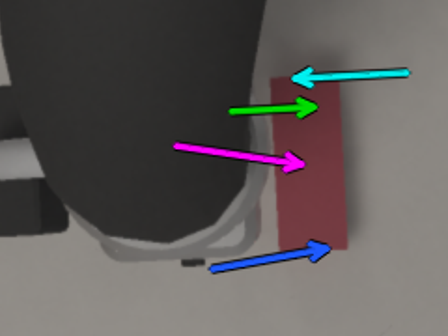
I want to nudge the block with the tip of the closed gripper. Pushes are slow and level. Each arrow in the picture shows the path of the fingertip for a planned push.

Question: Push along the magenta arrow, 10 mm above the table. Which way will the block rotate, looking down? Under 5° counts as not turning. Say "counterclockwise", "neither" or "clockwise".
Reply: neither
